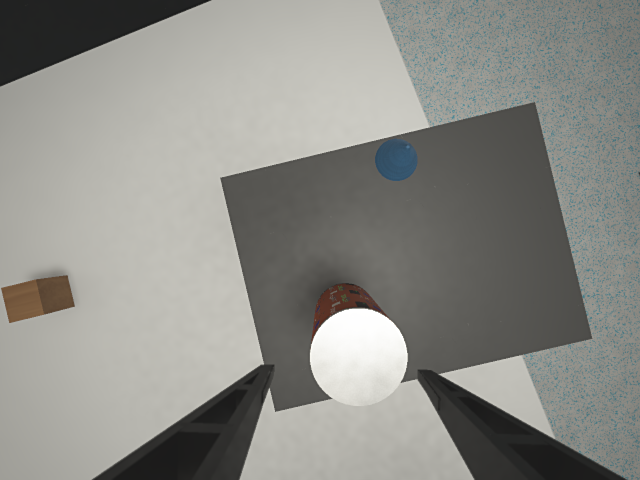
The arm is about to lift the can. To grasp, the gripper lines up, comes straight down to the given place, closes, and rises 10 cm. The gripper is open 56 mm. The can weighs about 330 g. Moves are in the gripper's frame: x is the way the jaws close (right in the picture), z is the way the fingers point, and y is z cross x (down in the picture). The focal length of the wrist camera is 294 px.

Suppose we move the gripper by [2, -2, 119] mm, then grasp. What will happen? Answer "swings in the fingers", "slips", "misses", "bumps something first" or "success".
bumps something first

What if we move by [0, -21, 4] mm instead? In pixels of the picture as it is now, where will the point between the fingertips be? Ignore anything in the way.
[345, 315]

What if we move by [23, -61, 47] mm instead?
[383, 224]

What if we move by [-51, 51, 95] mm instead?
[262, 381]

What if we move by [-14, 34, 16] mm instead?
[308, 432]

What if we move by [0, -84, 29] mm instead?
[346, 175]

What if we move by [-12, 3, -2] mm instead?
[314, 382]

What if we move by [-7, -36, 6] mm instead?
[329, 276]
